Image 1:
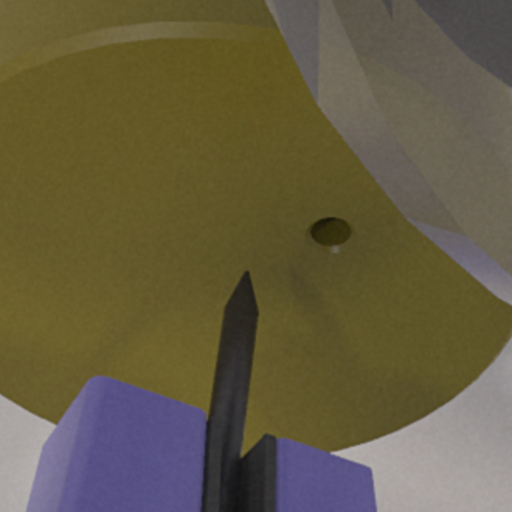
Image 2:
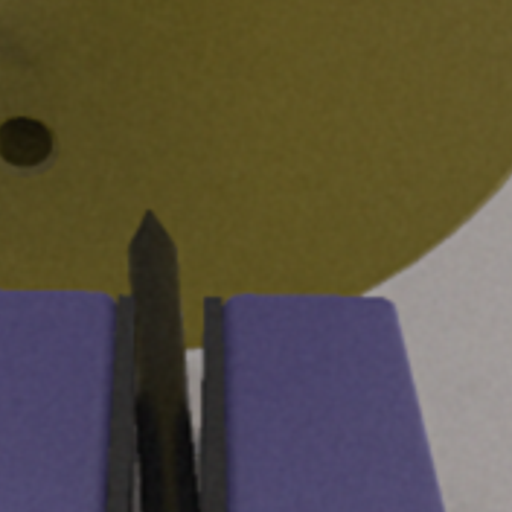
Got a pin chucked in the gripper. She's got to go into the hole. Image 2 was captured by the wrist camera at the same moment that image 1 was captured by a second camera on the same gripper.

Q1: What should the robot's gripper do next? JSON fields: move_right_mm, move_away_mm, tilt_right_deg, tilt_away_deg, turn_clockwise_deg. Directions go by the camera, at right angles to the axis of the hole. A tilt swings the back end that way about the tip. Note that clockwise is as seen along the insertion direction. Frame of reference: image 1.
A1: {"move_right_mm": 7.9, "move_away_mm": 4.0, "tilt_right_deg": 3, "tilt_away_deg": 1, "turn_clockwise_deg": 0}
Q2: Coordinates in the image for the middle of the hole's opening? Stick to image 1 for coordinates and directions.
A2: (330, 235)
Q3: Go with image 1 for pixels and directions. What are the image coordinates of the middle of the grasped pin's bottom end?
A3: (246, 272)
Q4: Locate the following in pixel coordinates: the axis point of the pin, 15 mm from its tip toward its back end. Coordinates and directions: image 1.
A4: (228, 405)
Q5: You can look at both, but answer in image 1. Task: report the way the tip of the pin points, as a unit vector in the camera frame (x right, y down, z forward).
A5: [0.08, -0.82, 0.57]
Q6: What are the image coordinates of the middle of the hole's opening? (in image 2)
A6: (22, 146)
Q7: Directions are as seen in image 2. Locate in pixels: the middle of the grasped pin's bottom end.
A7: (149, 212)
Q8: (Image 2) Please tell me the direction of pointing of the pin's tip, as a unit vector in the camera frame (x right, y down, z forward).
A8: [-0.06, -0.59, 0.81]
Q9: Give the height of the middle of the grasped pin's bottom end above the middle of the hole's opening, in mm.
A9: 9 mm
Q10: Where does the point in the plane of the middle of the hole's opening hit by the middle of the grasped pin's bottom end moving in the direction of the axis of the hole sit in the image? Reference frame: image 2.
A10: (151, 142)
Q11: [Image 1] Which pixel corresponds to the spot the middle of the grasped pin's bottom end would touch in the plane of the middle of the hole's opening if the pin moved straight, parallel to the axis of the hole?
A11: (250, 204)
